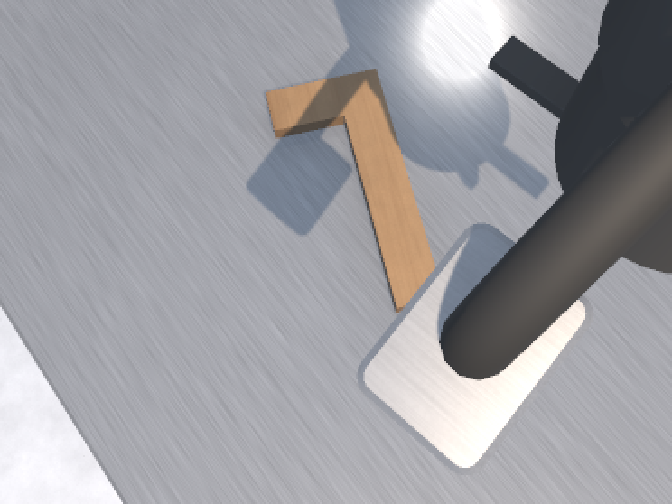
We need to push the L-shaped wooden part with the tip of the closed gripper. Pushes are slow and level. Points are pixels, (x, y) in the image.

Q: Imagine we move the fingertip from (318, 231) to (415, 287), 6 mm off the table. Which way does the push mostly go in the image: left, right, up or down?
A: right

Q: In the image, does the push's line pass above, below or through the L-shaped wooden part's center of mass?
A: Below it

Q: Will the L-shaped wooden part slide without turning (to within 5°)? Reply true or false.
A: false
